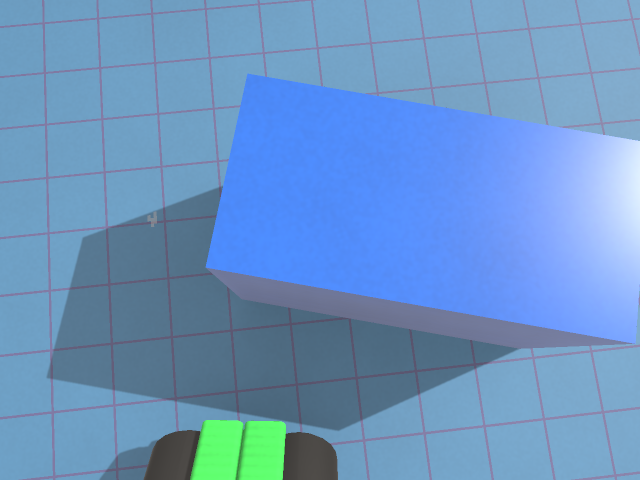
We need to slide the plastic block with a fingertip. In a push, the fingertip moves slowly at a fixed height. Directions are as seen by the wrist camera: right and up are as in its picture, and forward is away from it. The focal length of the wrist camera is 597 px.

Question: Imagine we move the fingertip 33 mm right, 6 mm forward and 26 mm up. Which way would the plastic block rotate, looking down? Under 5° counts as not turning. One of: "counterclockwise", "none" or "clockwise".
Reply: counterclockwise
